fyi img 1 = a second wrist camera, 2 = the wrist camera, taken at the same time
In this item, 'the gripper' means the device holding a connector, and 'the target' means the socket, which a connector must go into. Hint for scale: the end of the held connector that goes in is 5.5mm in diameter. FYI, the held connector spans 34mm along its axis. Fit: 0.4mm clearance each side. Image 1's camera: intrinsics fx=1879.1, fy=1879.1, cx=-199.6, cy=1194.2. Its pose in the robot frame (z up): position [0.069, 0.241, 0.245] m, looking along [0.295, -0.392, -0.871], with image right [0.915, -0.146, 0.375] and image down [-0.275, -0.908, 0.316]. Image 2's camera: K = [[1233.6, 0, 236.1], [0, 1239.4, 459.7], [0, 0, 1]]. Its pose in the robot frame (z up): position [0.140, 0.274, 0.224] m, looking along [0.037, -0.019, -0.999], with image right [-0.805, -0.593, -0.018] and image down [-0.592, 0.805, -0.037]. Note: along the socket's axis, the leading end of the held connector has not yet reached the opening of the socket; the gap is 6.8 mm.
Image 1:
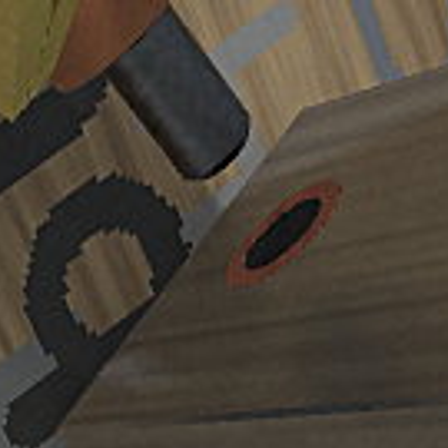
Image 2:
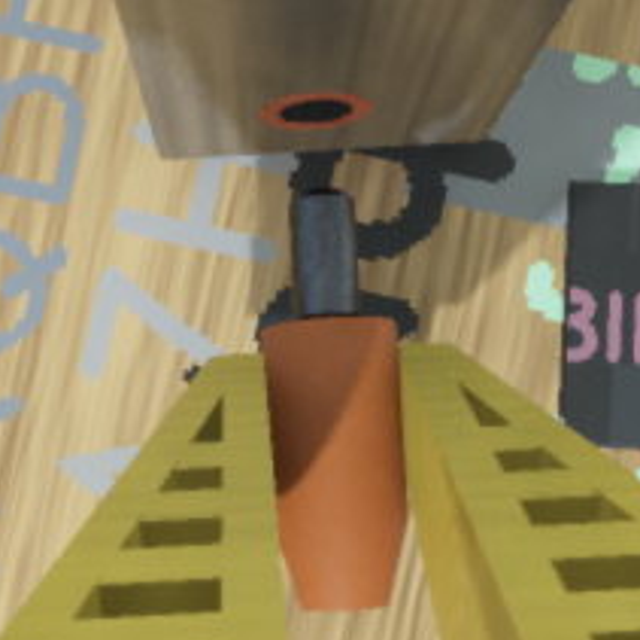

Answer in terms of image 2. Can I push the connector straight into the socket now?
Yes. It's lined up and straight, so slide it straight in.
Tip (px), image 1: (223, 157)
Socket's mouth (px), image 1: (282, 234)
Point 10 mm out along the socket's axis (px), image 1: (196, 118)
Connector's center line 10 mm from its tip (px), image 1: (133, 34)
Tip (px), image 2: (320, 193)
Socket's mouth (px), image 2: (315, 111)
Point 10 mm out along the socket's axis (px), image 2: (322, 232)
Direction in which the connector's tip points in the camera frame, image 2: [-0.06, -1.00, 0.04]
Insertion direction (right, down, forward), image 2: [-0.06, -1.00, 0.04]
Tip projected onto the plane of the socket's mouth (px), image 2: (315, 111)
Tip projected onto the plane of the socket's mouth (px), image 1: (281, 234)
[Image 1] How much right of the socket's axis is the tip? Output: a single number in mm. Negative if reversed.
0
